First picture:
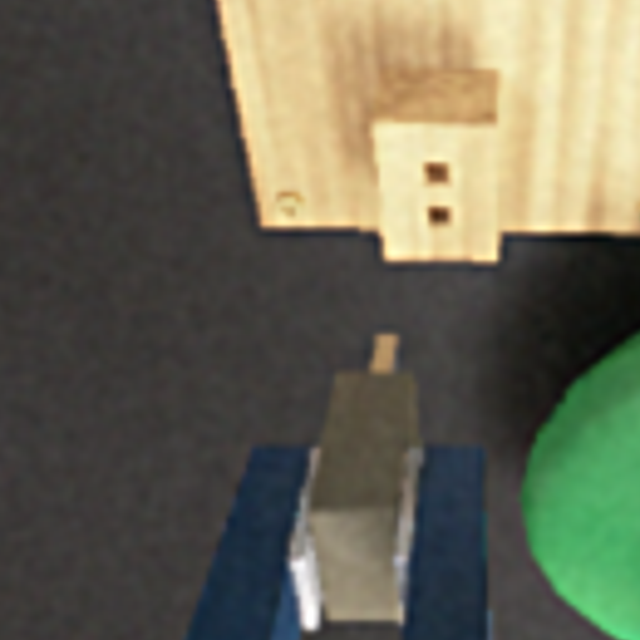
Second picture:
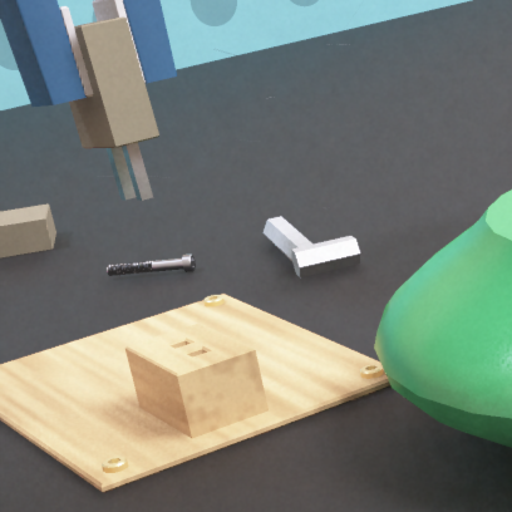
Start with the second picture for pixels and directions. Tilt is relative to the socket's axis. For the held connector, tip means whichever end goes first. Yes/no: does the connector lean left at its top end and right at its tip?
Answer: yes
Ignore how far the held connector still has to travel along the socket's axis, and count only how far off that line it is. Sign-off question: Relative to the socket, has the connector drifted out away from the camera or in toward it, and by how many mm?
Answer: In toward the camera, 2.6 mm
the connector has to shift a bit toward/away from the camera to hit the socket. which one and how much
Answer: away, 2.6 mm
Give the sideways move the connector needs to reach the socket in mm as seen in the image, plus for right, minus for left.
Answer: +3.2 mm
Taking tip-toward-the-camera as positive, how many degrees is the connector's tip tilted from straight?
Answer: 8 degrees
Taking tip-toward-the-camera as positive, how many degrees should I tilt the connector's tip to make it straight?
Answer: -8 degrees
